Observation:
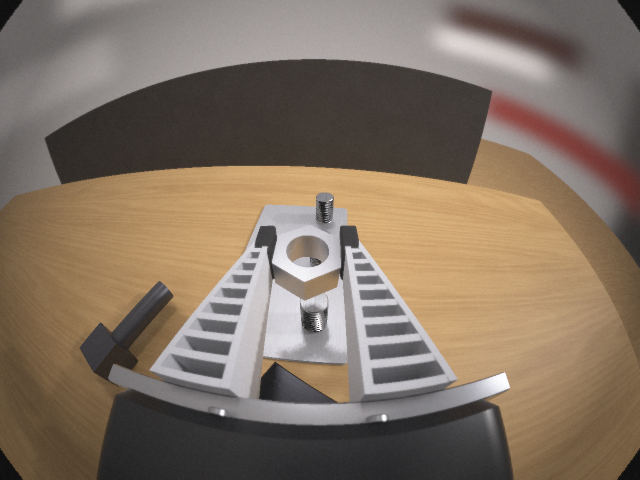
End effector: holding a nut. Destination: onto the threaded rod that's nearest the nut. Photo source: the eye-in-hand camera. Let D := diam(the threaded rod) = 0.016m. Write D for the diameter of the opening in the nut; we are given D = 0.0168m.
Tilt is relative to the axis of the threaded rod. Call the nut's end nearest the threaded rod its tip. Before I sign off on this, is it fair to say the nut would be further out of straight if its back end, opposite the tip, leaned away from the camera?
No
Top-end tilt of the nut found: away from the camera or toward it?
The top end is tilted 4° toward the camera.
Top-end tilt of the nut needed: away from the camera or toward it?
The top end needs tilting 4° away from the camera.
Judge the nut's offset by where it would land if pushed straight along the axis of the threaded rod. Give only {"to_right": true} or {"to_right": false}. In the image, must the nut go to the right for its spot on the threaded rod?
{"to_right": true}
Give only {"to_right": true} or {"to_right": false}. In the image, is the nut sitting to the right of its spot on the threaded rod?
{"to_right": false}
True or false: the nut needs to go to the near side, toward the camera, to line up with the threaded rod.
False
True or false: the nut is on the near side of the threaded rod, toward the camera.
True
